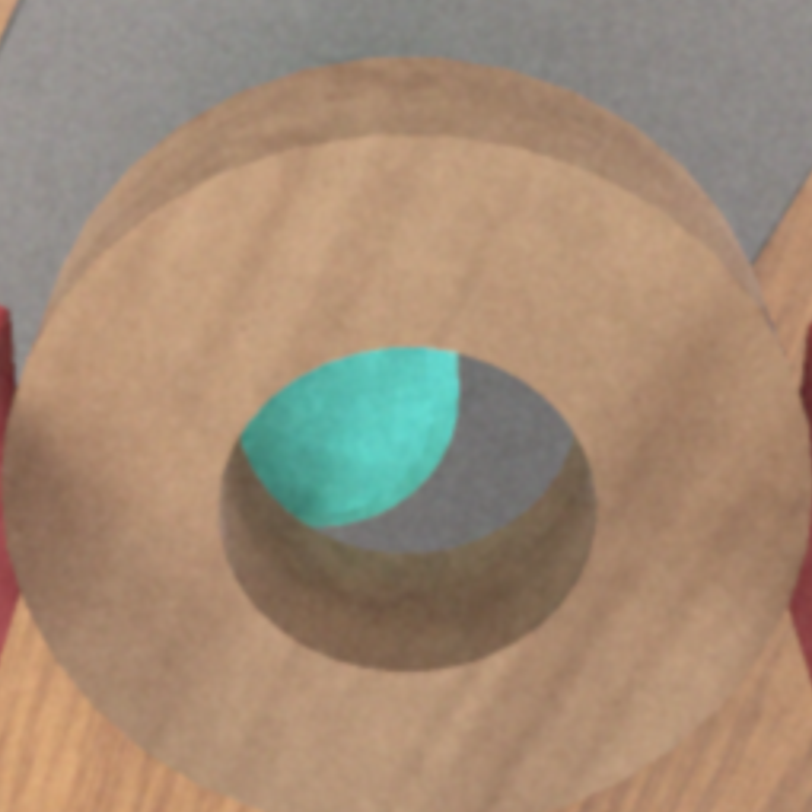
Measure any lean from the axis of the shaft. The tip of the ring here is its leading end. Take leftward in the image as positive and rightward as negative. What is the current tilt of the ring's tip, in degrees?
1.6°
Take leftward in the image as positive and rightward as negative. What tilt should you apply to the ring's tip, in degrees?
-1.6°
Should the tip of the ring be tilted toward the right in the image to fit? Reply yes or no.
yes
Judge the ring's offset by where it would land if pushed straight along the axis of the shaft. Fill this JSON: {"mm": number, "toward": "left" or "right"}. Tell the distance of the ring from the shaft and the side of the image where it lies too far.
{"mm": 6, "toward": "right"}
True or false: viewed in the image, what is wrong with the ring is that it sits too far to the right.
True
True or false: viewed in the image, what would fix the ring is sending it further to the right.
False
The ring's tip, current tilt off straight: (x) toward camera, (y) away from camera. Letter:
x
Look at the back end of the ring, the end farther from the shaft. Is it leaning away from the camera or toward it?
Away
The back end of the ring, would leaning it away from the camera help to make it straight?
No
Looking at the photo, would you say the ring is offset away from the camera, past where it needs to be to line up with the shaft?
No
